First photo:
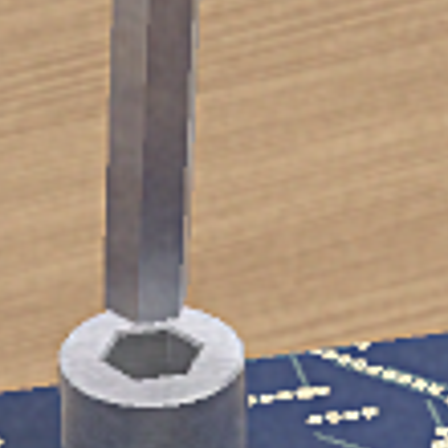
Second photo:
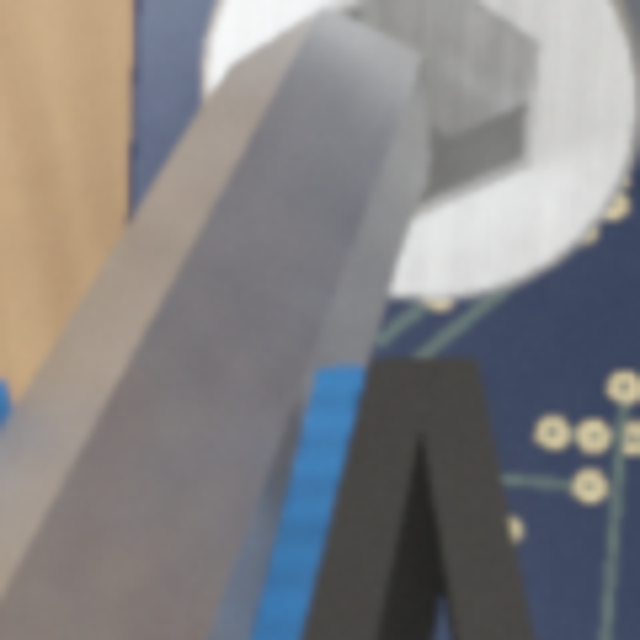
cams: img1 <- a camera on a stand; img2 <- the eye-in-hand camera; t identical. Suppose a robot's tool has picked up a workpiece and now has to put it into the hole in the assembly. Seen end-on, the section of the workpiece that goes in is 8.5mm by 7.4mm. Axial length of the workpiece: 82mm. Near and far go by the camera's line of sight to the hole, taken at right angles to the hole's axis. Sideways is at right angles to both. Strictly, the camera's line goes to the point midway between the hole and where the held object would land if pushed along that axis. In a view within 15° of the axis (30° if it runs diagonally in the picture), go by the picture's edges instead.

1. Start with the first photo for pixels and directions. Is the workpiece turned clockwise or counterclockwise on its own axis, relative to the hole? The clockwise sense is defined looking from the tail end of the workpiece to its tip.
Counterclockwise
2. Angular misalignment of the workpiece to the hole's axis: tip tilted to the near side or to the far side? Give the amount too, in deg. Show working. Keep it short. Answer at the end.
Tip at [145, 304]
30 mm back along its center line: [155, 31]
If it were straight, that would be at [138, 24]
The difference has a component of 7.1 px to the near side
At about 5.25 px/mm, that's 7.1 / 5.25 = 1.4 mm
Its tail end leans asin(1.4 / 30) = 3° that way, so its tip points to the far side
Answer: 3° to the far side
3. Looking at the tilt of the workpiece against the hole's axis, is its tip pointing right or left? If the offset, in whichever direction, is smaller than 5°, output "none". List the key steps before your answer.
Tip at [145, 304]
30 mm back along its center line: [155, 31]
If it were straight, that would be at [138, 24]
The difference has a component of 16.6 px right
At about 11.03 px/mm, that's 16.6 / 11.03 = 1.5 mm
Its tail end leans asin(1.5 / 30) = 3° that way, so its tip points left
Answer: none
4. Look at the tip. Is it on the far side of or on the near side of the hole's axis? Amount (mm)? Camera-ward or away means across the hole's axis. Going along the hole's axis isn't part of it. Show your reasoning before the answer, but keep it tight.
The first photo: tip at [145, 304], hole at [152, 351]
The second photo: tip at [332, 109], hole at [423, 94]
Let g be the gap along the axis, d the offset away from the first photo's camera, and s the offset to the right in the first photo
s ≈ -0.5 mm
In the first photo it looks 4.5 mm out along the axis: 0.84 g + 0.54 d = 4.5
In the second photo it looks -2.8 mm across the axis (right is positive): -0.98 d - 0.2 s = -2.8
Solving: g = 3.5 mm, d = 3.0 mm
Answer: 3.0 mm to the far side
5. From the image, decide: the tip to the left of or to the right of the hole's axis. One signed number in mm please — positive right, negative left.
-0.5
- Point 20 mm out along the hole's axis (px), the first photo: [147, 168]
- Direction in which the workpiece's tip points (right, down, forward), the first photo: [-0.04, 0.82, 0.57]
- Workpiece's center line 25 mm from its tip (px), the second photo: [246, 296]
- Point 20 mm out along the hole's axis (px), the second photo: [341, 251]
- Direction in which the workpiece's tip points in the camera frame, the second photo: [-0.09, -0.22, 0.97]
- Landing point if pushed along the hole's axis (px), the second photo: [346, 86]
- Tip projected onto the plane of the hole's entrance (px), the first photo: [146, 335]
